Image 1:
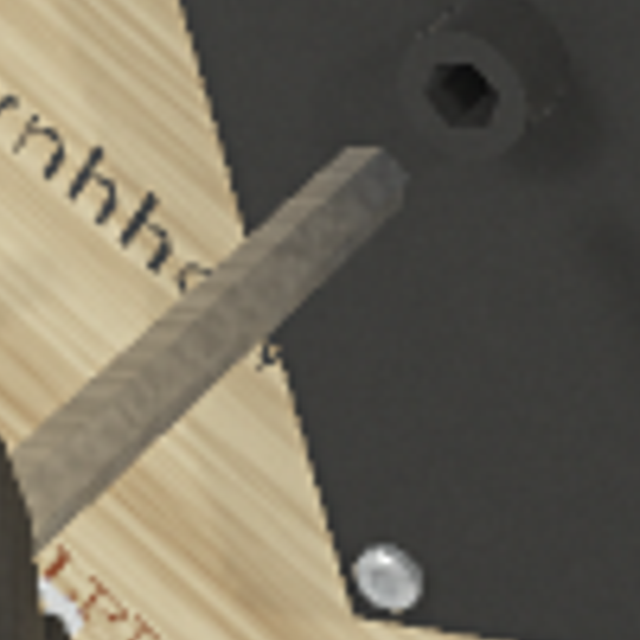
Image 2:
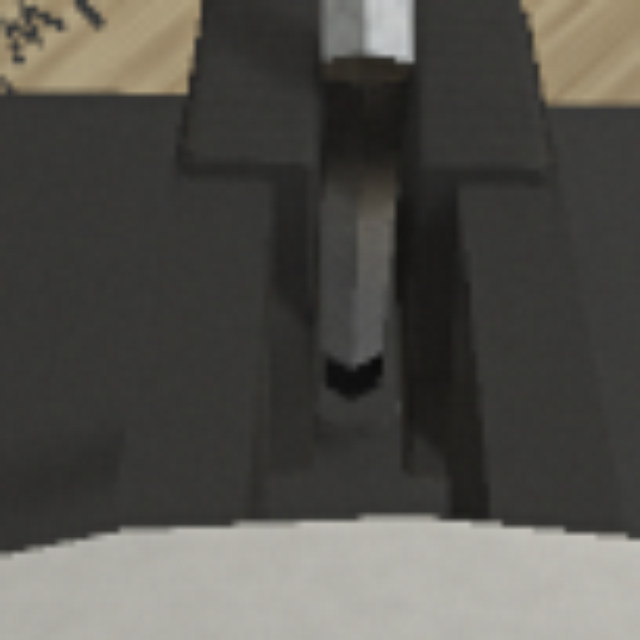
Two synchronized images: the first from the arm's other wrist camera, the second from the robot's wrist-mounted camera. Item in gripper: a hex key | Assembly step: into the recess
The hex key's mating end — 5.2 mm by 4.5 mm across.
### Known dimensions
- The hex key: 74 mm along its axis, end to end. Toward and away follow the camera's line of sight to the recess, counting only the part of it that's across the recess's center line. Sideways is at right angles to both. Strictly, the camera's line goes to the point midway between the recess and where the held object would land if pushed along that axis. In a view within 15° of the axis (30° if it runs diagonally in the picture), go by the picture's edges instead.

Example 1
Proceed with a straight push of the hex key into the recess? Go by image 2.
Yes. It's lined up and straight, so slide it straight in.
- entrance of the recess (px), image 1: (461, 95)
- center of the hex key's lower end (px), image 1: (376, 175)
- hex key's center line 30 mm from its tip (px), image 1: (119, 414)
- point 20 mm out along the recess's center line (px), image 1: (310, 233)
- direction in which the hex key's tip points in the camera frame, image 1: [0.62, -0.50, 0.61]
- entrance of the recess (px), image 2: (352, 368)
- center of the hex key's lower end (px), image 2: (353, 337)
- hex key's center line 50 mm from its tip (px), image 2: (361, 146)
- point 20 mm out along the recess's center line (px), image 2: (355, 312)
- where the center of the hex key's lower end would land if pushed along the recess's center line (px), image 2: (351, 369)
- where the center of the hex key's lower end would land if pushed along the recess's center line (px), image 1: (461, 97)
